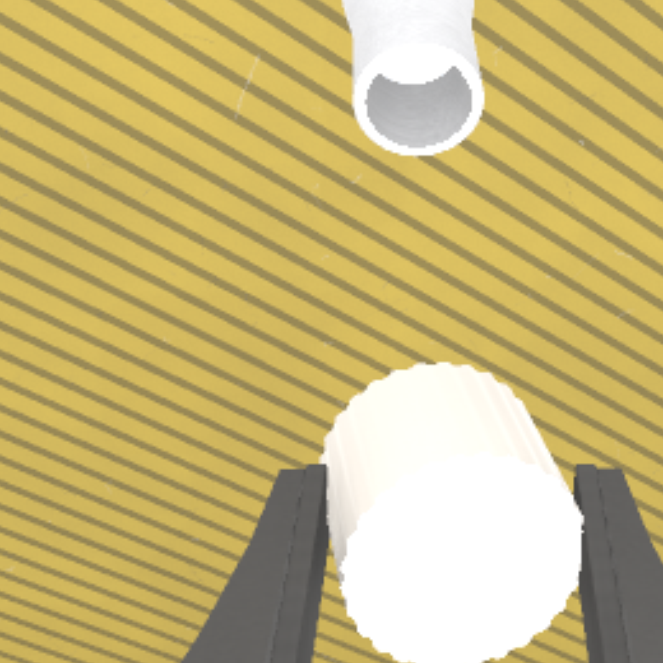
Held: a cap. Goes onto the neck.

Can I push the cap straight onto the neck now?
Not yet. Tilt the cap's rear end 8.8° left and 14.8° farther from the camera, pivoting on its leading end. Shift the cap 2.6 mm right and 16.7 mm closer to the camera. Then push it straight on.
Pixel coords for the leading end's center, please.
(429, 460)
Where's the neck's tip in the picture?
(419, 102)
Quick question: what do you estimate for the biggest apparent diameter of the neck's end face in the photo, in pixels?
131 px
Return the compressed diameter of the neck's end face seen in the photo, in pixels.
112 px
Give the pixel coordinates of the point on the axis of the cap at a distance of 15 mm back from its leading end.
(456, 537)
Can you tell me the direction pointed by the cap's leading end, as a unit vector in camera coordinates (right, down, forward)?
[-0.23, -0.31, 0.92]
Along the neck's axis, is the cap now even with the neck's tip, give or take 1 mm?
no
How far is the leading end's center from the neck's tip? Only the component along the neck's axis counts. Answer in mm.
52.3 mm
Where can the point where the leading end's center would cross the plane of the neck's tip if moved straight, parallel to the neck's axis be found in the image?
(409, 199)
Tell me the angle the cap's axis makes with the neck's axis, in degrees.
17.1°
